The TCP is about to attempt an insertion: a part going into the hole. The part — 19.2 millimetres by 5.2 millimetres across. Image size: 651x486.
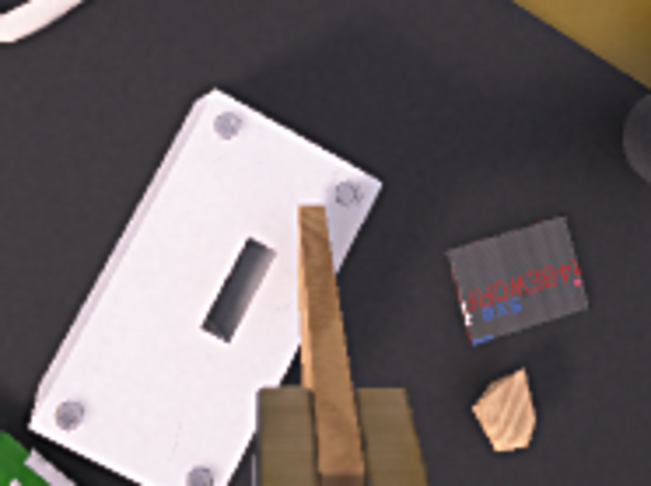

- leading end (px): (310,248)
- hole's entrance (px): (238,289)
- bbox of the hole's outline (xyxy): [199, 235, 278, 344]
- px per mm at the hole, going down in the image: 5.0
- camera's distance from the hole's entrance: 20.5 cm
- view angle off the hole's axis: 10.9 deg
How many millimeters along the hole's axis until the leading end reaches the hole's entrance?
Unclear when looking along the axis: roughly 0 to 17 mm. A look from the side would help.
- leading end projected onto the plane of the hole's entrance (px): (306,247)
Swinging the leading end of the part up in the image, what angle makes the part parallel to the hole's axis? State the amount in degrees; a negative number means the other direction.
-19.8
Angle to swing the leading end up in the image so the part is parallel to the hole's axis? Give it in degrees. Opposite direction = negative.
-19.8
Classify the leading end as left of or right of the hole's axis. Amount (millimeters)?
right, 14 mm
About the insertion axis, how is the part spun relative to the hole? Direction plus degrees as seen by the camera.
CCW 30.1°
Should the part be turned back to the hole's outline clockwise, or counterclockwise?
clockwise
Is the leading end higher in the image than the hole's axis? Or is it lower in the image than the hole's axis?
higher
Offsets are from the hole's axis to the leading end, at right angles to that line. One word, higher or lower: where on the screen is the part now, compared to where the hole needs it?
higher
